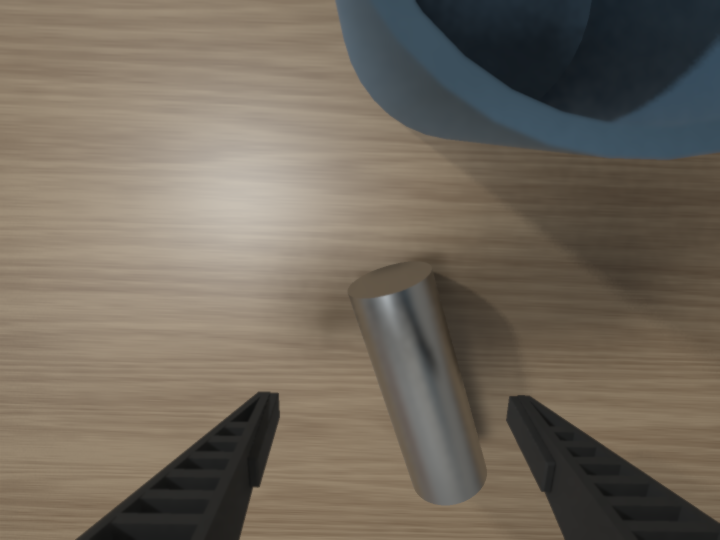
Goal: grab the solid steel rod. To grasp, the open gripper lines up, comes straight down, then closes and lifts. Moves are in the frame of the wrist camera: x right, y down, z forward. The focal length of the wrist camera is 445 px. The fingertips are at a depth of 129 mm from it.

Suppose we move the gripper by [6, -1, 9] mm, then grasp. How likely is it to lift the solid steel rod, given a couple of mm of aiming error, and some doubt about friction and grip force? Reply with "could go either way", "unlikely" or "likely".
unlikely
